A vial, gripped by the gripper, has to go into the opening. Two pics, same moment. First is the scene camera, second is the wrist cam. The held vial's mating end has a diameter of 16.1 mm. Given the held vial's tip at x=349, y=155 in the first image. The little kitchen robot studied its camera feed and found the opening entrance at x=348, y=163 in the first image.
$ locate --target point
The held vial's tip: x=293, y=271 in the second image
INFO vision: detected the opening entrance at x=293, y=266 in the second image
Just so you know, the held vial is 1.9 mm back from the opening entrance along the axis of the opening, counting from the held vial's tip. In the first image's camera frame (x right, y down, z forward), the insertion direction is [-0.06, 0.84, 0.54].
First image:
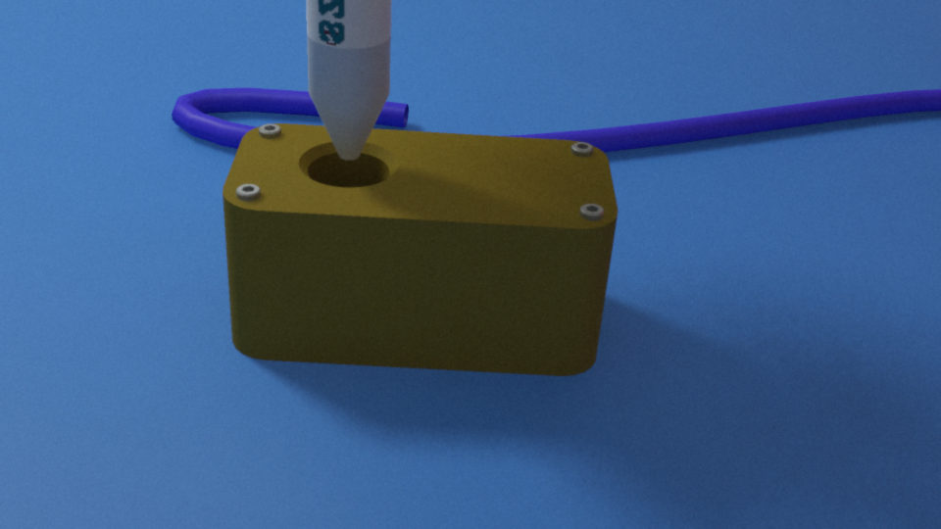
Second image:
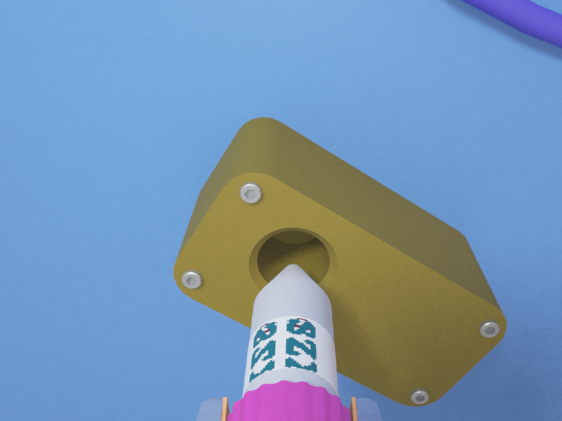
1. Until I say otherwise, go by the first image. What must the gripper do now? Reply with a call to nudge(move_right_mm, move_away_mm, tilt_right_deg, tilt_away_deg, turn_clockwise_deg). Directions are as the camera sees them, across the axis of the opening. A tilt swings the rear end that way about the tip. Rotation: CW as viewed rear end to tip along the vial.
nudge(-0.1, 0.2, 0, 0, 0)
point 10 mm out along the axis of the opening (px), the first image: x=348, y=119
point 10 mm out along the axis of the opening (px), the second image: x=292, y=291
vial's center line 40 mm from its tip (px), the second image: x=290, y=404
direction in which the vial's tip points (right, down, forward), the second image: [0.02, -0.47, 0.88]
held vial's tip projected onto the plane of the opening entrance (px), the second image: x=293, y=267
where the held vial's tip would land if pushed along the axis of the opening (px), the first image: x=349, y=163
